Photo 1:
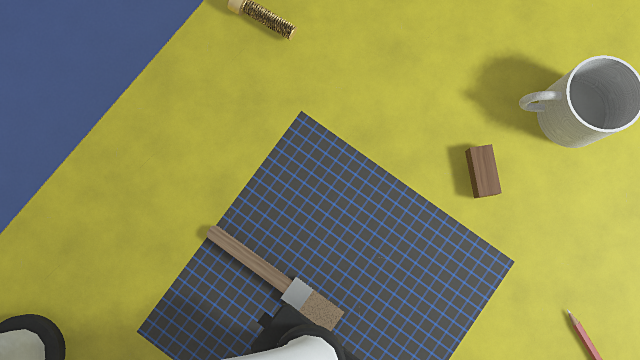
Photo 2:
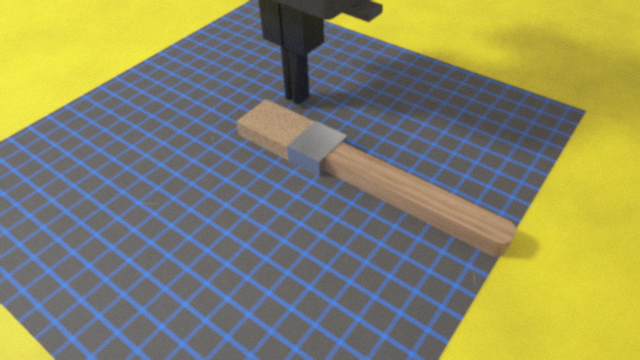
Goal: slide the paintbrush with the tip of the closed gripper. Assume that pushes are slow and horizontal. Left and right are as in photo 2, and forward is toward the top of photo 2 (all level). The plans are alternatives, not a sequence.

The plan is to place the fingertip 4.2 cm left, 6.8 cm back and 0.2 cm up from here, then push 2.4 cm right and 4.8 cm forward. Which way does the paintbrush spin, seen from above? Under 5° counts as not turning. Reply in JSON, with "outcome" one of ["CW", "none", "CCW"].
{"outcome": "CW"}

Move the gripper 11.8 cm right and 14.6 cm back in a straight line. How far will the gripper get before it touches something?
About 6.4 cm

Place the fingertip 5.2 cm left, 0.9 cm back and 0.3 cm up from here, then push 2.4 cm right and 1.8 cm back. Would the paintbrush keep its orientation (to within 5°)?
Yes.

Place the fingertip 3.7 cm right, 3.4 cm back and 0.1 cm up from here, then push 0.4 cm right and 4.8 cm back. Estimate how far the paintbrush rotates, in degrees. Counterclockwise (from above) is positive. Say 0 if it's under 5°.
0

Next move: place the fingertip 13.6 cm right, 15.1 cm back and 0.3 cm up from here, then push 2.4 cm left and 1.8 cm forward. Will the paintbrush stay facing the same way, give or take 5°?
Yes.

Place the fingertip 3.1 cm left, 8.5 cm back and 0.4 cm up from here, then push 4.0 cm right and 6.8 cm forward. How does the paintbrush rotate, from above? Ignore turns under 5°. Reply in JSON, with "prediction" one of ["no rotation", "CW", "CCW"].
{"prediction": "CW"}
